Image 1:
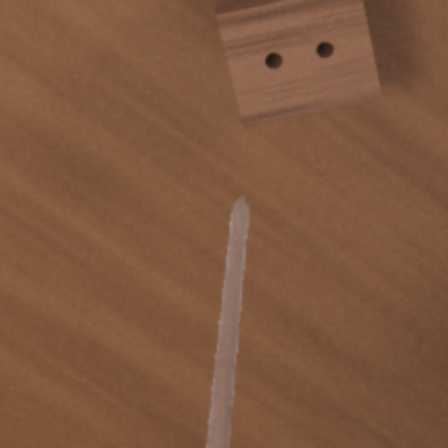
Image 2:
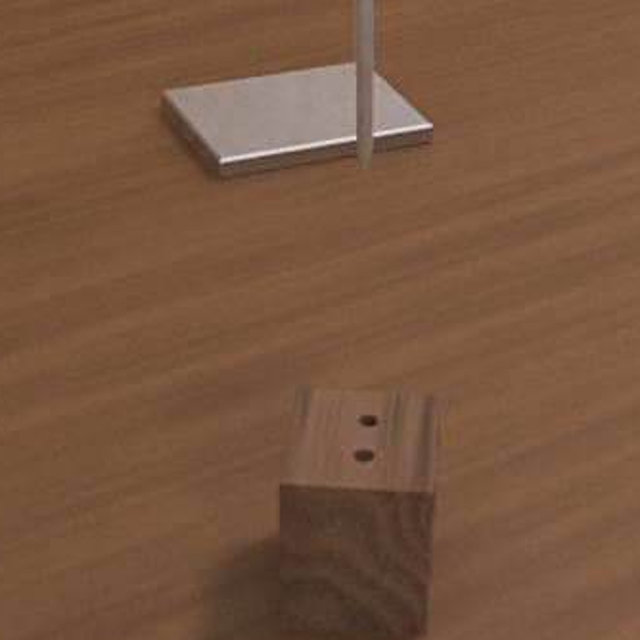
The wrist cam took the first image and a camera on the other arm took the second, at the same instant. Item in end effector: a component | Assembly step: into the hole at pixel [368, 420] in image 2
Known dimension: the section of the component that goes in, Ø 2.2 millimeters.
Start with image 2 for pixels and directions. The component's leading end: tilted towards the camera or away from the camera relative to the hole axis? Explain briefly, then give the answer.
If it were straight, the component would be seen about 63° from end-on
It's seen about 68° from end-on
Its rear end leans 68 - 63 = 5° away from the camera, so its leading end points towards the camera
So: towards

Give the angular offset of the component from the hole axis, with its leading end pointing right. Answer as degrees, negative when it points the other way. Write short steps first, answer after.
Leading end at (364, 171)
10 mm back along its center line: (364, 97)
If it were straight, that would be at (366, 100)
The difference has a component of 1.6 px left
At about 7.91 px/mm, that's 1.6 / 7.91 = 0.2 mm
Its rear end leans asin(0.2 / 10) = 1° that way, so its leading end points right
So: 1

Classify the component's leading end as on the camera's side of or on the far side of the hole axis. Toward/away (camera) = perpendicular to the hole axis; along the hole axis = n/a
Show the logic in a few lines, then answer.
Image 2: leading end at (364, 171), hole at (368, 420)
Image 1: leading end at (242, 195), hole at (273, 60)
Let g be the gap along the axis, d the offset away from image 2's camera, and s the offset to the right in image 2
s ≈ -1.3 mm
In image 2 it looks 32.3 mm out along the axis: 0.82 g + 0.58 d = 32.3
In image 1 it looks -6.5 mm across the axis (right is positive): -0.99 d - 0.15 s = -6.5
Solving: g = 34.6 mm, d = 6.8 mm
So: far side

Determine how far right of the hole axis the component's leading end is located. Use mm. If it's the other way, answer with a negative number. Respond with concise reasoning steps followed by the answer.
Leading end at (364, 171), hole at (368, 420)
Gap along the axis ≈ 34.8 mm
Pushed straight in, it lands at (359, 392)
Its miss has a component of 9.4 px left
Scale that way ≈ 7.18 px/mm
Offset = 9.4 / 7.18 = 1.3 mm
So: -1.3
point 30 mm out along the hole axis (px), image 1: (286, 155)
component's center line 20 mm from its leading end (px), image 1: (232, 293)
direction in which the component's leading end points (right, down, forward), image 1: [0.09, -0.39, 0.92]
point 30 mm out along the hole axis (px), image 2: (373, 229)
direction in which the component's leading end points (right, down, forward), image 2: [-0.05, 0.86, 0.50]
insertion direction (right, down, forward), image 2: [-0.08, 0.81, 0.58]
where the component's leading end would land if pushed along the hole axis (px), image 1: (234, 79)

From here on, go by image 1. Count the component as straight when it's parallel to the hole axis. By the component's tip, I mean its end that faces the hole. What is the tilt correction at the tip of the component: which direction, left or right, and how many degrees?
Left, 5°

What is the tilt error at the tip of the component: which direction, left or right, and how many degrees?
Right, 5°
